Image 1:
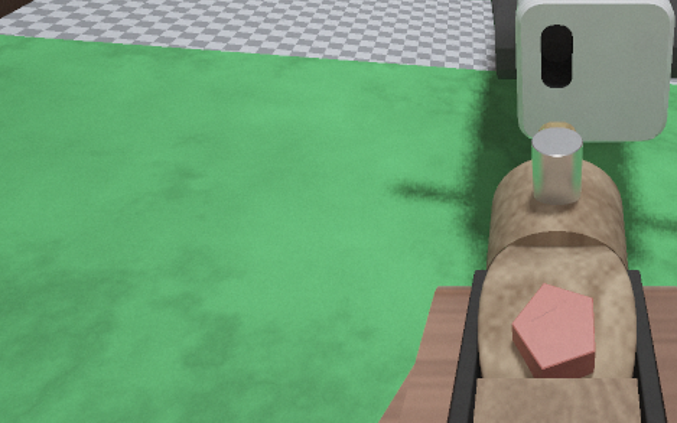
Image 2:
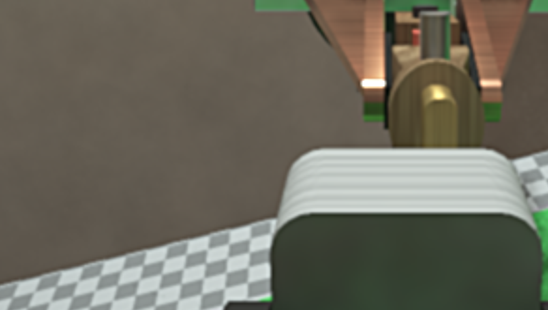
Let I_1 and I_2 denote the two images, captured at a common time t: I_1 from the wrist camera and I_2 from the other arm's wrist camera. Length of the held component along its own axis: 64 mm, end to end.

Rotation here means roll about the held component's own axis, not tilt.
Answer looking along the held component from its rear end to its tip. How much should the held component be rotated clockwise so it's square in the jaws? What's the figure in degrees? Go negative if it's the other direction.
0.0
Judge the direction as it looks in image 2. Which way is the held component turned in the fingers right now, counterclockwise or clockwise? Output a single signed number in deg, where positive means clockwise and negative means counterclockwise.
0.0
